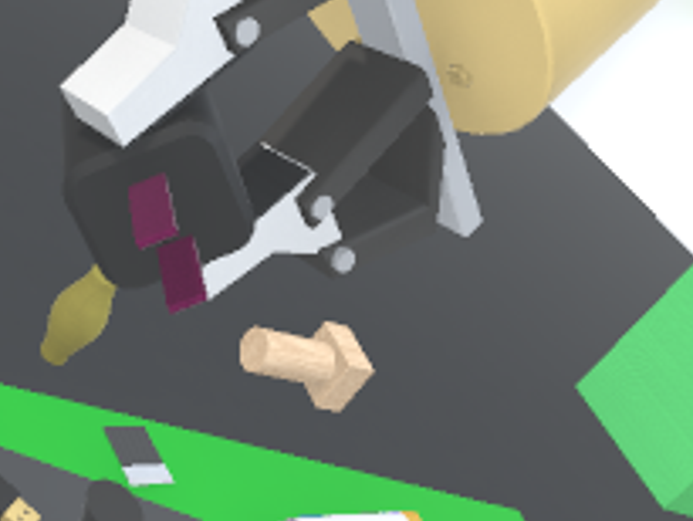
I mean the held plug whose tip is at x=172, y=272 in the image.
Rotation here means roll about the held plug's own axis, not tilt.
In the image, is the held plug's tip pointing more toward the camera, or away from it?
toward
